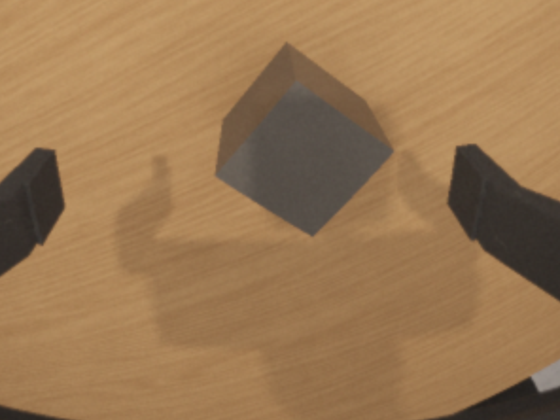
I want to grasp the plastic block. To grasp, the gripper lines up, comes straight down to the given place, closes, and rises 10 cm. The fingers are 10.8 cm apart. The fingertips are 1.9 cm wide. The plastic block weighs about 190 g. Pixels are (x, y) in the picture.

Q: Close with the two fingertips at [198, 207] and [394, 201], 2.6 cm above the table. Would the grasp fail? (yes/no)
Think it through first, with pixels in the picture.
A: Way in: clear.
The fingers overlap it by 3.7 cm from their tips.
They meet a corner or a slope.
That's too steep for friction to hold.
Answer: yes
